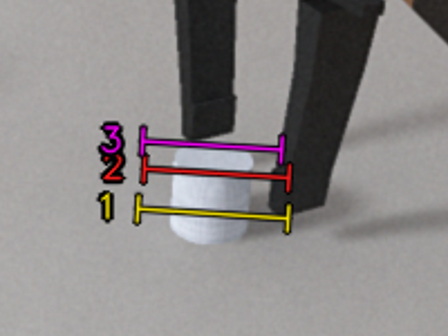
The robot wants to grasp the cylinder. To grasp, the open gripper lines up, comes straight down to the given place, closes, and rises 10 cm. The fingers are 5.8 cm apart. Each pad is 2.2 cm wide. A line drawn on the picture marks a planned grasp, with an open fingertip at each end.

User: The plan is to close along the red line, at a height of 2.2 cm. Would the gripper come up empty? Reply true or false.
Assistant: false
